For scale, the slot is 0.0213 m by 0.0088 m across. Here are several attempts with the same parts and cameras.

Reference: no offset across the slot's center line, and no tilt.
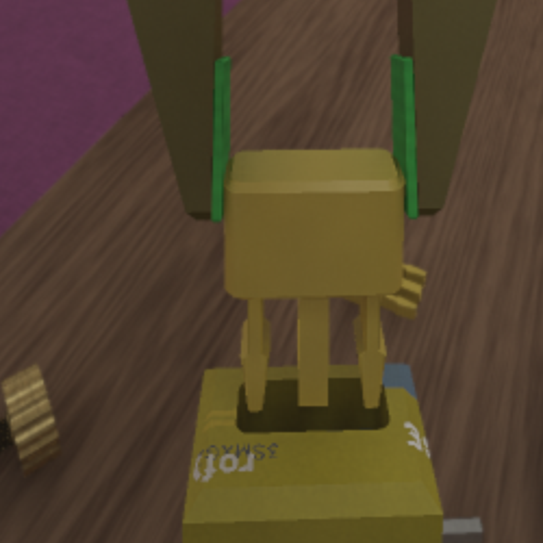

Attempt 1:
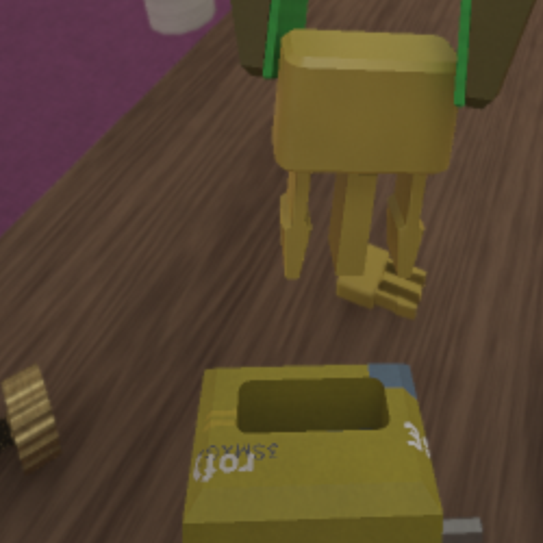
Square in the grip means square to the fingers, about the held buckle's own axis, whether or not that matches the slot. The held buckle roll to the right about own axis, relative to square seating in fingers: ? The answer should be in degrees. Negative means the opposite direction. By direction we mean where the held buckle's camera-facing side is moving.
+26.4
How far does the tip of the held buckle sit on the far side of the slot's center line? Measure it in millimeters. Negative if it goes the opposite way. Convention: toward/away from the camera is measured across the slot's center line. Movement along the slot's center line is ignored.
+4.1
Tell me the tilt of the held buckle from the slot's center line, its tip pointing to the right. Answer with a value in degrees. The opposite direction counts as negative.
-5.6
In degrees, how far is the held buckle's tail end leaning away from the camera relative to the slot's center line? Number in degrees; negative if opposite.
-5.6

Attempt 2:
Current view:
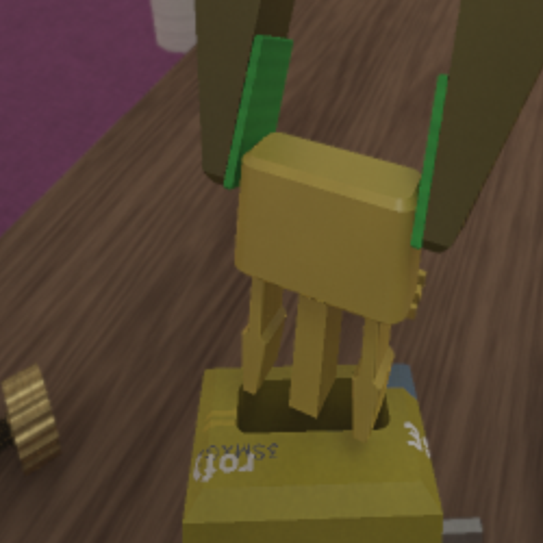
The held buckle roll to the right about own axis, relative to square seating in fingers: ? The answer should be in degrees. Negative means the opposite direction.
0.0
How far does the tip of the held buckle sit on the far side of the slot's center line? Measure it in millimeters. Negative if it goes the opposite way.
-3.3
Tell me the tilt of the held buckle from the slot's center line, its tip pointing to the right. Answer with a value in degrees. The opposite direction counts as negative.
-4.6
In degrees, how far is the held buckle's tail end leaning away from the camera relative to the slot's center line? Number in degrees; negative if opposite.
+0.8

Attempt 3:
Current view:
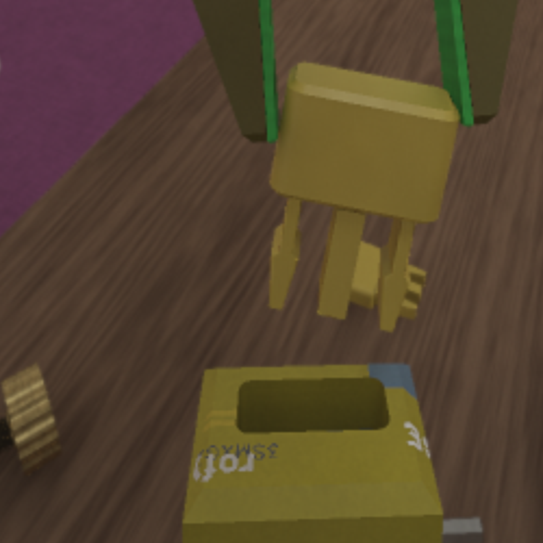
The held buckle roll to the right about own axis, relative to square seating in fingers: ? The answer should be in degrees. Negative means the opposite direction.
-5.3
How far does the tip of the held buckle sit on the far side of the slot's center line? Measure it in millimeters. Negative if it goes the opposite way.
+4.4
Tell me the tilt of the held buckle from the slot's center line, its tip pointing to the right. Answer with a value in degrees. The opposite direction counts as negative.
-9.7
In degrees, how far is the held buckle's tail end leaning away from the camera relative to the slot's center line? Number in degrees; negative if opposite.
+0.5

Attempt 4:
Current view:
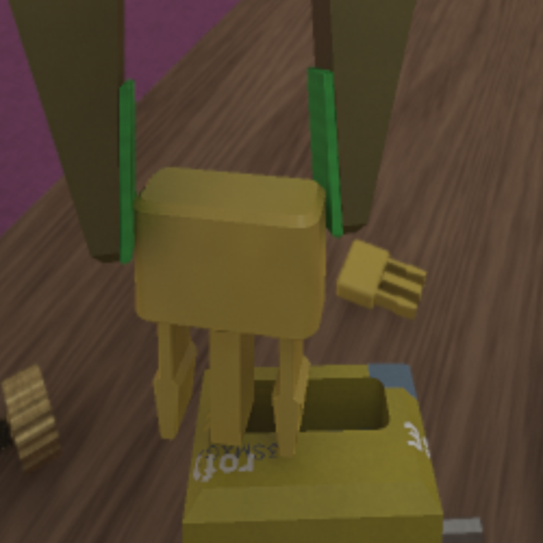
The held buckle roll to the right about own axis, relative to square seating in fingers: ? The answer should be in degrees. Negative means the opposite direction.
-20.6
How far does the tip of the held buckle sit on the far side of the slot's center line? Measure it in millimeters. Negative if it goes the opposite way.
-4.5
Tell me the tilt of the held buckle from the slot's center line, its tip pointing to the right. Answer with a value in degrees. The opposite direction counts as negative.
0.0
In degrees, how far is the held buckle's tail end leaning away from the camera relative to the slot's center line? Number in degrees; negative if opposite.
0.0

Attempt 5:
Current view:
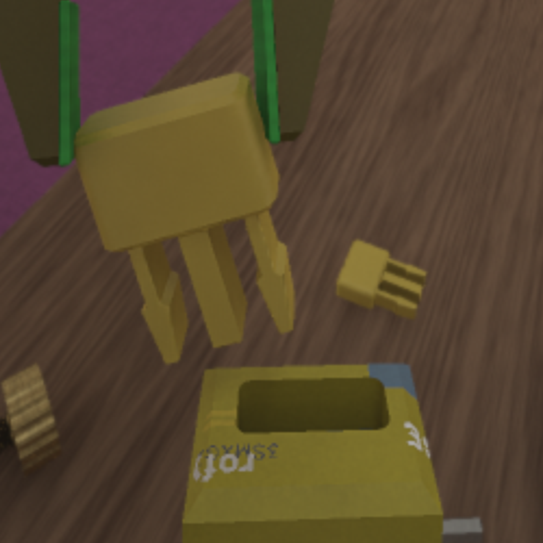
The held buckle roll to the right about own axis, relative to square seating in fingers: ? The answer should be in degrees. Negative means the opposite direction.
-14.0
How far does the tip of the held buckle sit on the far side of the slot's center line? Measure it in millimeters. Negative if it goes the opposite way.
-0.2
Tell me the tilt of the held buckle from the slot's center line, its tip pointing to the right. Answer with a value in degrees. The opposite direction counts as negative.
+16.3
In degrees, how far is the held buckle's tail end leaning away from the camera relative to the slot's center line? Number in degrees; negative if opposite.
+3.1
